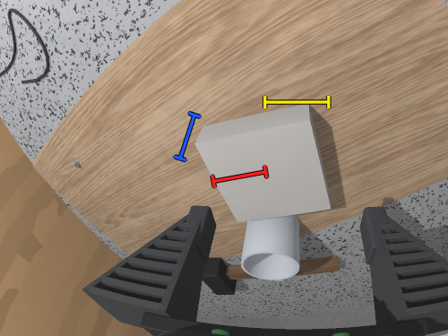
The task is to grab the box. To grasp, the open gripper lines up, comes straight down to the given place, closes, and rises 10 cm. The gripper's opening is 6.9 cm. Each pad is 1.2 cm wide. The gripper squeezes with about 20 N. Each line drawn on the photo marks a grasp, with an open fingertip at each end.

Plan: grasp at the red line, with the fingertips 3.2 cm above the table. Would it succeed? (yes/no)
no
